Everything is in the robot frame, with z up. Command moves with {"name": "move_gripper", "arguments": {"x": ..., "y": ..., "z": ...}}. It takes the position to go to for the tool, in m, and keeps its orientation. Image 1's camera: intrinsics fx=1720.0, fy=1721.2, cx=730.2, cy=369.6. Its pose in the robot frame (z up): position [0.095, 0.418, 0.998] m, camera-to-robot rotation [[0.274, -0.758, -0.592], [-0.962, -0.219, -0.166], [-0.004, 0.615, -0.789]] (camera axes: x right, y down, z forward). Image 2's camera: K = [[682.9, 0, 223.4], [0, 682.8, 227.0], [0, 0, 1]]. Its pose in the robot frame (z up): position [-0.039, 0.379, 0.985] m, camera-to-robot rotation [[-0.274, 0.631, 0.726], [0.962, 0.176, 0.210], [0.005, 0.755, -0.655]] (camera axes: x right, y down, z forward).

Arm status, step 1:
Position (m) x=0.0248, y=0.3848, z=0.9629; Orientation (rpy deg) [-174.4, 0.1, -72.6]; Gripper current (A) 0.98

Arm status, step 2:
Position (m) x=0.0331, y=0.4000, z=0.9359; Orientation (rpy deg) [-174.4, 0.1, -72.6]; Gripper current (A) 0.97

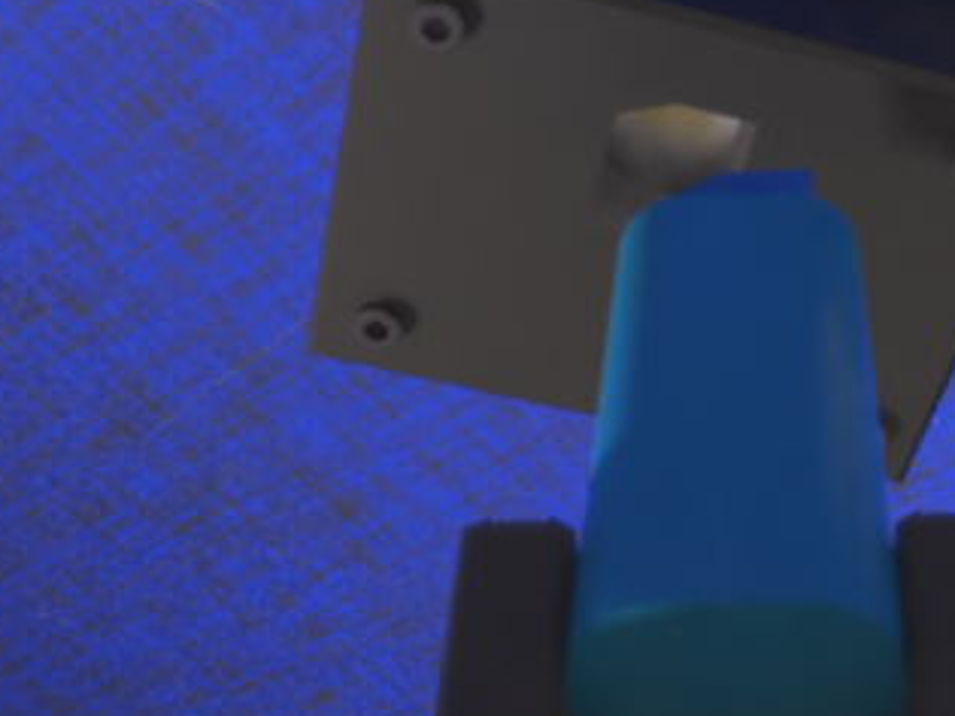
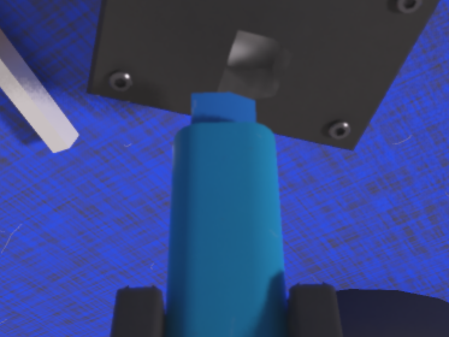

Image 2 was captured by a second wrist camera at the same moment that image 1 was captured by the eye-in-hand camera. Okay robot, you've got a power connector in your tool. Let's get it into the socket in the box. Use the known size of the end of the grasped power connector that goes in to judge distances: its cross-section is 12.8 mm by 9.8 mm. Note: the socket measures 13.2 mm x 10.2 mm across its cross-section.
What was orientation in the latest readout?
[-174.4, 0.1, -72.6]

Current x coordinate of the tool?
0.0331

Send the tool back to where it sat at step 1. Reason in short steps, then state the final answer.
Now at x=0.0331, y=0.4000, z=0.9359
Move by x=-0.0083, y=-0.0152, z=0.0270
x: 0.0331 - 0.0083 = 0.0248
y: 0.4000 - 0.0152 = 0.3848
z: 0.9359 + 0.0270 = 0.9629
Answer: {"name": "move_gripper", "arguments": {"x": 0.0248, "y": 0.3848, "z": 0.9629}}
